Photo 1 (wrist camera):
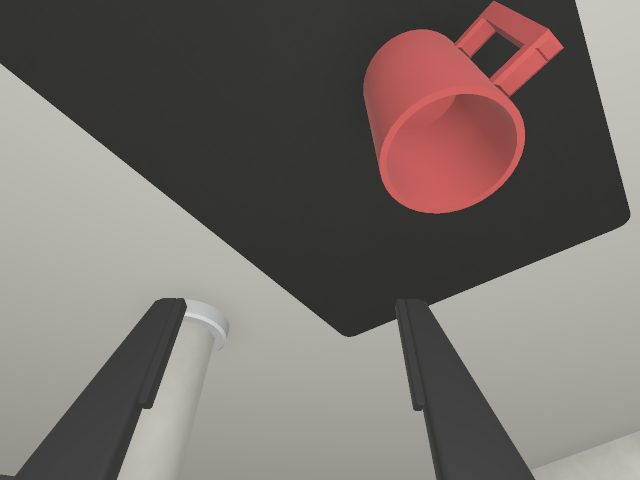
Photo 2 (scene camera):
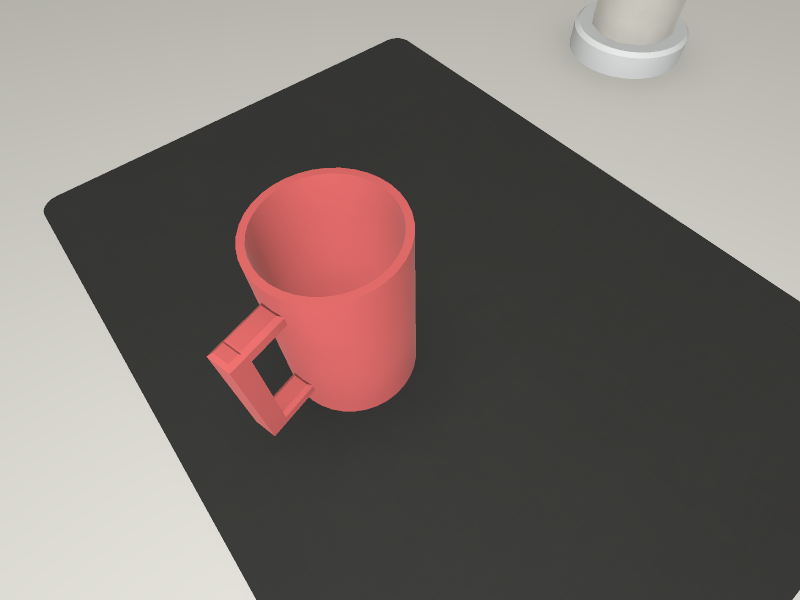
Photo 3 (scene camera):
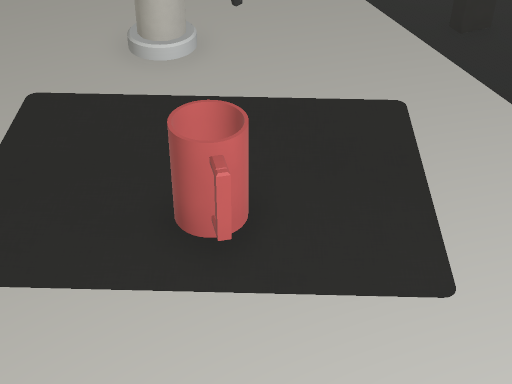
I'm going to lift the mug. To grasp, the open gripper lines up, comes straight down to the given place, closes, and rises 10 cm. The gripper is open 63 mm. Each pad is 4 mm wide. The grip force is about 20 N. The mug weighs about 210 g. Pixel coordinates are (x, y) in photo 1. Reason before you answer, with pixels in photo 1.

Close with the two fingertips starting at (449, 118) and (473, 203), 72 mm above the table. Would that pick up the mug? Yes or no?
Way in: clear.
The fingers overlap it by 29 mm from their tips.
Width at the pads: 4 mm
Once gripped, the pads press on it about 10° from head-on.
Weight: about 210 g
Center of mass: (434, 102), 35 mm horizontally from the middle of where it's gripped
The pads can hold that.
Answer: Yes
